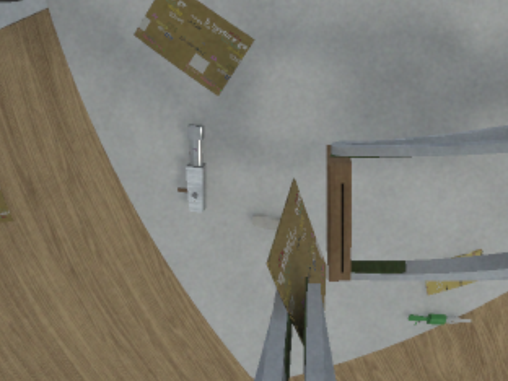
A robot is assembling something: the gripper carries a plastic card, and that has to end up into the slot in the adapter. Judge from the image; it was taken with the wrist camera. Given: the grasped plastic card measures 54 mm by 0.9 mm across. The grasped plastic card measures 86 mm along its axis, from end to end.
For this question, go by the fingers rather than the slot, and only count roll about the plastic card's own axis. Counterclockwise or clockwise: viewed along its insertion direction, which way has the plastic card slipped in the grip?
It has slipped counterclockwise in the grip.
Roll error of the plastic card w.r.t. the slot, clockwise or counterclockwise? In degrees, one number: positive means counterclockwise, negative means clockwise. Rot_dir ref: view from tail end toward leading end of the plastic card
16.7
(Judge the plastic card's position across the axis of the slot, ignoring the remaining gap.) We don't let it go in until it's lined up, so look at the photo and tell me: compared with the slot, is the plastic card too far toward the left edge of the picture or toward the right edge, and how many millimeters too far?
Toward the left edge, 16.2 mm
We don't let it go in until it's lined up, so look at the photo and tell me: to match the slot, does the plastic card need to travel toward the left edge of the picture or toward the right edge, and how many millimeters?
Toward the right edge, 16.2 mm
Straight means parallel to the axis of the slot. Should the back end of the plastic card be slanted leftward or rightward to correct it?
It should be slanted rightward.
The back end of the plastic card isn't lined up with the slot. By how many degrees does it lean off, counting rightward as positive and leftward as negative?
-2.8°
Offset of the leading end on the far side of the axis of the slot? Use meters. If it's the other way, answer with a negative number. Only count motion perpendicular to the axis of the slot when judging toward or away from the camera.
-0.0053
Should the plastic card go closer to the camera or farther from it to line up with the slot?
Farther
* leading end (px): (310, 224)
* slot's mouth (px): (342, 230)
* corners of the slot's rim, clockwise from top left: (341, 184), (343, 184), (343, 271), (340, 271)
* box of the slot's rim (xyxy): [340, 184, 343, 271]
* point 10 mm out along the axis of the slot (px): (343, 239)
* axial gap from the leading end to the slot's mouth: 0.0007 m
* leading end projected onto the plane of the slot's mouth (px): (310, 223)
